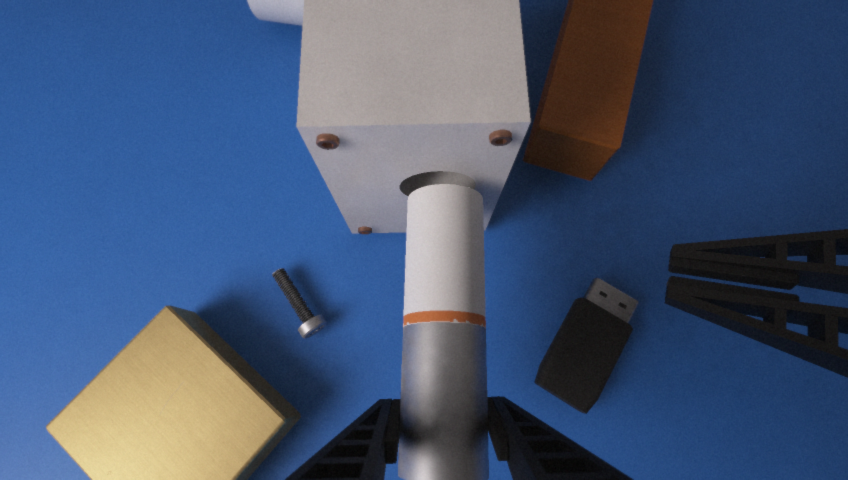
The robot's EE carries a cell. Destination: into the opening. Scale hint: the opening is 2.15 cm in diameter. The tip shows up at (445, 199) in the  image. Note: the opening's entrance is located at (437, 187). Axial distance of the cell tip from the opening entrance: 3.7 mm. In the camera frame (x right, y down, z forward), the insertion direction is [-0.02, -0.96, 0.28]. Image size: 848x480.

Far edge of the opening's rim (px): (438, 200)
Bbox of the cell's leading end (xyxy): [408, 182, 483, 213]
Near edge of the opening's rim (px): (436, 171)
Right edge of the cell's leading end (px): (482, 199)
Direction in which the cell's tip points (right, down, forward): [0.02, -0.94, 0.33]
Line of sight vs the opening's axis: 67.5 deg
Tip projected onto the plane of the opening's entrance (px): (444, 187)
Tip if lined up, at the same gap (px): (437, 199)
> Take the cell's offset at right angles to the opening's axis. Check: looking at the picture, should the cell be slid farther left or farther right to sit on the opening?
Farther left
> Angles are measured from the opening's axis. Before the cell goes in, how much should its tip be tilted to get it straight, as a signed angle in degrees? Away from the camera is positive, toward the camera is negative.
-3.2°
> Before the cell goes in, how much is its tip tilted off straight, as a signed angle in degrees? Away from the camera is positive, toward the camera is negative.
+3.2°
